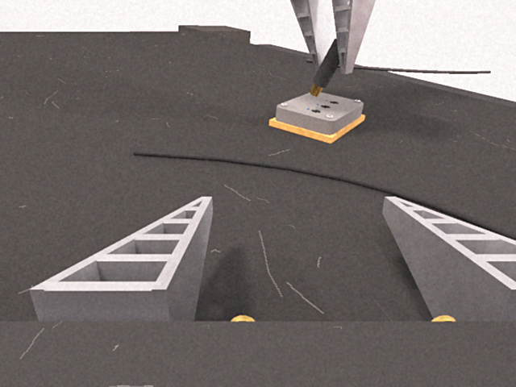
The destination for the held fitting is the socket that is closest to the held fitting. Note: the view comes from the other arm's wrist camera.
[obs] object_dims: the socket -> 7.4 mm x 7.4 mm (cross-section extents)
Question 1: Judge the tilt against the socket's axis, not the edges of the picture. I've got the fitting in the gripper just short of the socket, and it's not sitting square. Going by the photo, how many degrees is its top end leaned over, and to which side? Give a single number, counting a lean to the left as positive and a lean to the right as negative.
-19°

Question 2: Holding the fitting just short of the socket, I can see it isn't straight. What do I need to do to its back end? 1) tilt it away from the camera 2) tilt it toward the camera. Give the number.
1

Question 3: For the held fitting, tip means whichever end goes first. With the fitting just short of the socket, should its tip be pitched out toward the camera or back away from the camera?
Out toward the camera

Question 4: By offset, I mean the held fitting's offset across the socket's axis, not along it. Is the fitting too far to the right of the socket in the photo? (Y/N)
N

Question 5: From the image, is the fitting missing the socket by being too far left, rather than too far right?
Yes
